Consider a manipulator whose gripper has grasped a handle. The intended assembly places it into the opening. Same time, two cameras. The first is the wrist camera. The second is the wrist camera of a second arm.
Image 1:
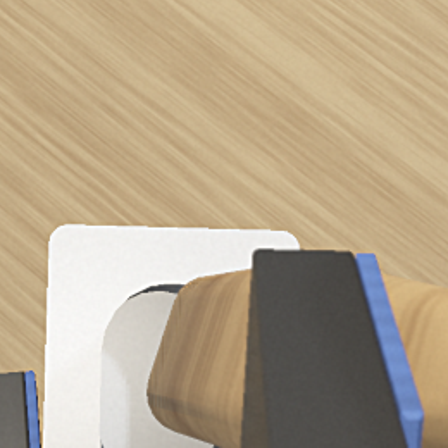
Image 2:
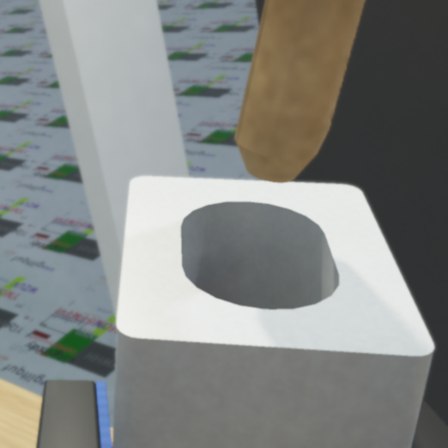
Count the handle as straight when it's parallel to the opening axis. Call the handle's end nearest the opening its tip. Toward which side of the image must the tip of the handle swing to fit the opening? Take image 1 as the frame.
Right

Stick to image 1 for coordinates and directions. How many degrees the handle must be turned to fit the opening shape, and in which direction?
18° counterclockwise

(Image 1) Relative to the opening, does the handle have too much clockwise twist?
Yes.

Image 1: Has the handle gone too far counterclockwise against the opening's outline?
No

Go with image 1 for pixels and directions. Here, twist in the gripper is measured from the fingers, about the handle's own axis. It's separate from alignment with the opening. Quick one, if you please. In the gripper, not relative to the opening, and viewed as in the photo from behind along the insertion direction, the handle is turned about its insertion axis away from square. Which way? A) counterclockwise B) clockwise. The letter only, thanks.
B

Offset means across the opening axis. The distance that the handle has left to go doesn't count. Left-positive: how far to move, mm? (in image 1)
2 mm

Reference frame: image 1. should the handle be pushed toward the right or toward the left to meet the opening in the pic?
toward the left

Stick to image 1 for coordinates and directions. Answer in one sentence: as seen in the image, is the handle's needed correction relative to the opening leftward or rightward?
Its needed correction is leftward.

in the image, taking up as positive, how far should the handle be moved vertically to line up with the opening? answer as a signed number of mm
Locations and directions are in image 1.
-5 mm

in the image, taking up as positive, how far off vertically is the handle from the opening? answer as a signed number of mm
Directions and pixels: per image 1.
+5 mm
